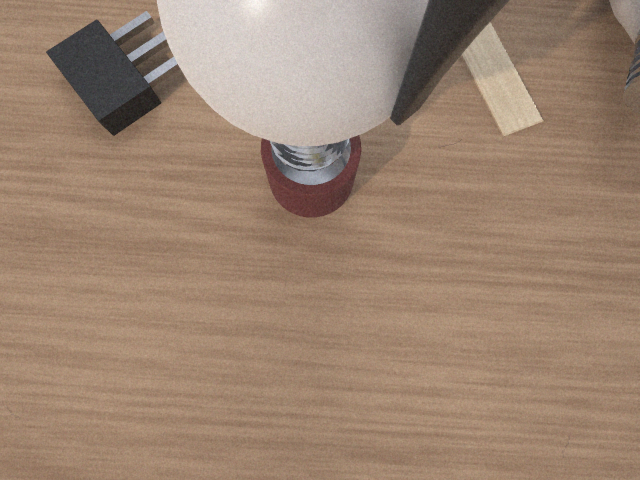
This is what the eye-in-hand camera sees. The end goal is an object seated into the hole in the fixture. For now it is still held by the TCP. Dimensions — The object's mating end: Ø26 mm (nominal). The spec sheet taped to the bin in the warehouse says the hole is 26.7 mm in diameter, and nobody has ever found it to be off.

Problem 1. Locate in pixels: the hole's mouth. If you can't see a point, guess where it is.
(311, 146)

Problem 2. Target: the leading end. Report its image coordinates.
(308, 134)

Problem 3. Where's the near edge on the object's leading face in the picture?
(309, 169)

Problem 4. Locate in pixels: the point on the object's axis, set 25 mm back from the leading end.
(307, 93)

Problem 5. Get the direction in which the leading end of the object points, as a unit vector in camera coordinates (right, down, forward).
[-0.01, 0.20, 0.98]

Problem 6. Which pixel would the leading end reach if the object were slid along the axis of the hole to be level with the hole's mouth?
(309, 144)

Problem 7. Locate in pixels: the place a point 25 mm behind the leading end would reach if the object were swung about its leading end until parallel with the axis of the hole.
(307, 93)

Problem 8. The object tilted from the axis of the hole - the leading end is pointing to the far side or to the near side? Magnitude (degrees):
0 degrees

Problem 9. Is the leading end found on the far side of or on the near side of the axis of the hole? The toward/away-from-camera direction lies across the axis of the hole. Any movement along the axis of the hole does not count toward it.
Far side

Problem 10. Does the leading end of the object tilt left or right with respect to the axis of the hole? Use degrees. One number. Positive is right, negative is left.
0

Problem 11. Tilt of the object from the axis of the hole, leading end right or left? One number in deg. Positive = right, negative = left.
0

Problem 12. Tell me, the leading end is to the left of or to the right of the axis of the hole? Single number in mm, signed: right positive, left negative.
-1

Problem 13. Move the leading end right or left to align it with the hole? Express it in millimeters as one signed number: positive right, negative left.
1
